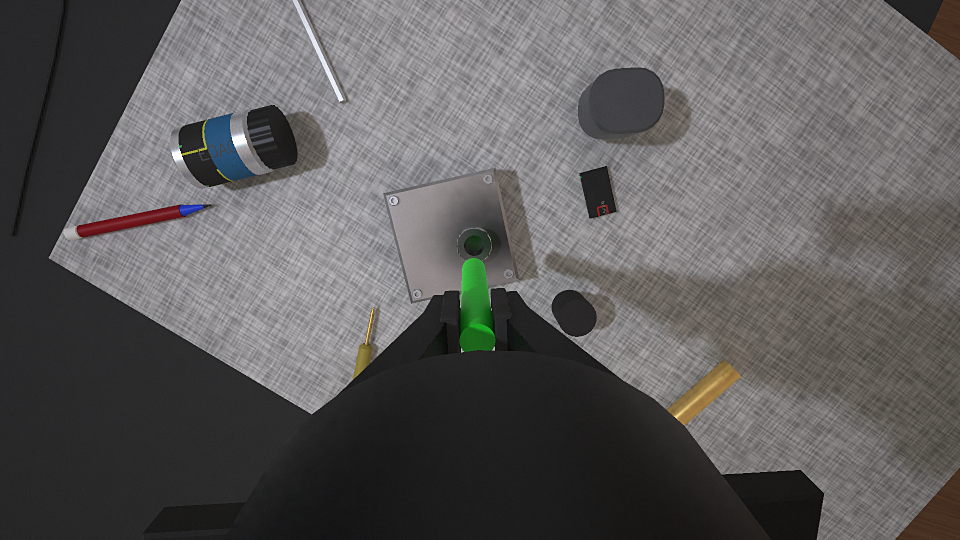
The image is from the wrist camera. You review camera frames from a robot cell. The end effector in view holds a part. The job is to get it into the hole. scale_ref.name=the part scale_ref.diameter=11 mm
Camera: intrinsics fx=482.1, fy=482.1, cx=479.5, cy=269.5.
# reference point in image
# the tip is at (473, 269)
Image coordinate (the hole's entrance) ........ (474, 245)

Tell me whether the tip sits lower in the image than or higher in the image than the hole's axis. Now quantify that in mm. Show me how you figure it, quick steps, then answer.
Tip at (473, 269), hole at (474, 245)
Gap along the axis ≈ 42.9 mm
Pushed straight in, it lands at (474, 256)
Its miss has a component of 10.9 px toward the bottom of the picture
Scale that way ≈ 1.76 px/mm
Offset = 10.9 / 1.76 = 6.2 mm
Final answer: 6.2 mm lower

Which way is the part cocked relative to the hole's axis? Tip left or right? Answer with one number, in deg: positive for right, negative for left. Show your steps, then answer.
Tip at (473, 269)
50 mm back along its center line: (475, 303)
If it were straight, that would be at (472, 291)
The difference has a component of 3.4 px right
At about 2.66 px/mm, that's 3.4 / 2.66 = 1.3 mm
Its back end leans asin(1.3 / 50) = 1° that way, so its tip points left
Final answer: -1

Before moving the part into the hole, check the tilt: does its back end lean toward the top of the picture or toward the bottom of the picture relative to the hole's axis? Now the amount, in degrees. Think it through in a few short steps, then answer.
Tip at (473, 269)
50 mm back along its center line: (475, 303)
If it were straight, that would be at (472, 291)
The difference has a component of 12.2 px toward the bottom of the picture
At about 2.6 px/mm, that's 12.2 / 2.6 = 4.7 mm
Its back end leans asin(4.7 / 50) = 5° that way, so its tip points toward the top of the picture
Final answer: 5° down

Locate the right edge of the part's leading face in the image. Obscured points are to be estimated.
(485, 269)

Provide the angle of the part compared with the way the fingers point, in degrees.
0

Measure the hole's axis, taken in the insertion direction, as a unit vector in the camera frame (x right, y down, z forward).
[0.00, -0.17, 0.99]

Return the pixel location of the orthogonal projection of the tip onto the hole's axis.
(473, 256)

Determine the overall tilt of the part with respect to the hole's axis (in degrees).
6
